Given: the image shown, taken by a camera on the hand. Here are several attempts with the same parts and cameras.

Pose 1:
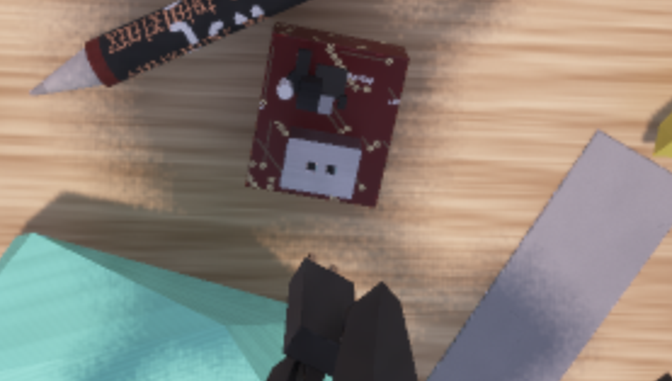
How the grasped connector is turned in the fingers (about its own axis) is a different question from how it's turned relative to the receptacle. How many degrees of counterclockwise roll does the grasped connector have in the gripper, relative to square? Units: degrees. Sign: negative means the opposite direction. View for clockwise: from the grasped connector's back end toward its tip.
19
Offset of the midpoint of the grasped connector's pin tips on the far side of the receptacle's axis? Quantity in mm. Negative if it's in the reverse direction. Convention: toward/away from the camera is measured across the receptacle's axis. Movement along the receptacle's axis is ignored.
1.3
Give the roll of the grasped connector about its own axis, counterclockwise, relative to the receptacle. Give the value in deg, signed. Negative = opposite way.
-19
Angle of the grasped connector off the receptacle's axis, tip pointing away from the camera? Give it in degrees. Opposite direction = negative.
2

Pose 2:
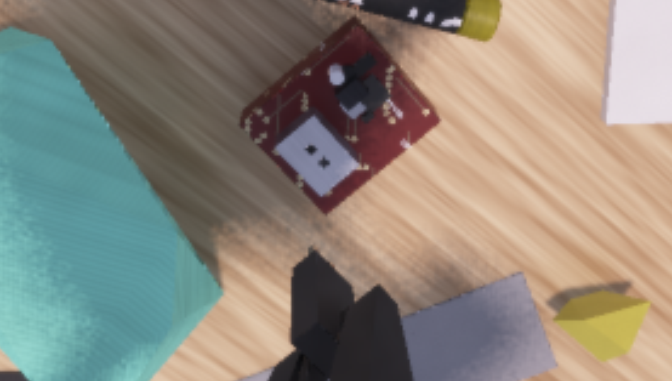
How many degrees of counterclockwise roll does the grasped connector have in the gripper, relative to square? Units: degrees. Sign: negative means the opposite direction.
0
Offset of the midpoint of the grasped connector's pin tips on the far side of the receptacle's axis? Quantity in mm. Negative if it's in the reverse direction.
0.0
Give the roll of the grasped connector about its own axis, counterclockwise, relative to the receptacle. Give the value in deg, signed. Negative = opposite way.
0
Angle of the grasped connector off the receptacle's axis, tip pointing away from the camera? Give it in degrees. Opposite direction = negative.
0

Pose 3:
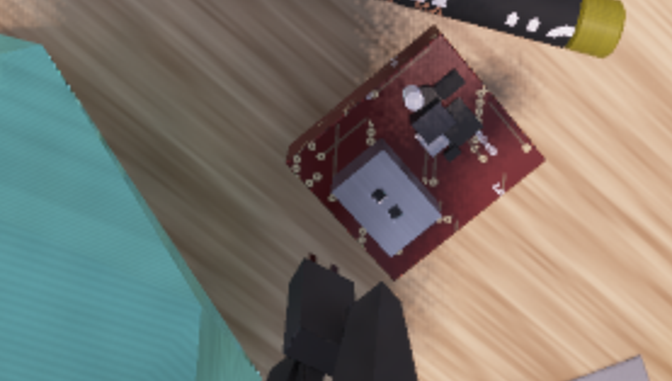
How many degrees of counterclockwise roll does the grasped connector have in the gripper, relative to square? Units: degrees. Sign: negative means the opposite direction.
20
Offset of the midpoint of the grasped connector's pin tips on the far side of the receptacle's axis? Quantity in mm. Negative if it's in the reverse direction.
11.4
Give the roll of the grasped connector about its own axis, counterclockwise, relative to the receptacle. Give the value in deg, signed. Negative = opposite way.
20
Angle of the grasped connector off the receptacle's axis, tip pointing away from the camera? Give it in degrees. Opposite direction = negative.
-2

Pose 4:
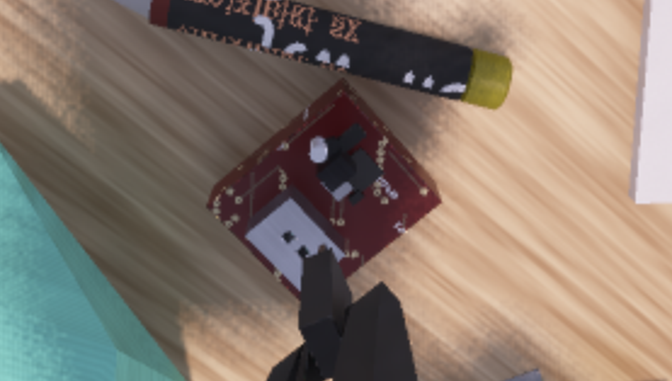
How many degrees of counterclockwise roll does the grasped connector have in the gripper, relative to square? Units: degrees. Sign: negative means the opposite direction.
-19
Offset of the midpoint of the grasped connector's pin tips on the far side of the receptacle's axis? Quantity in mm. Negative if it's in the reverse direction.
-6.9
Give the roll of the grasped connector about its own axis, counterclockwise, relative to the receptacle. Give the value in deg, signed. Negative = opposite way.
-19
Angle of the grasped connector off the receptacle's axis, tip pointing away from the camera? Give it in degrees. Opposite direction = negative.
0
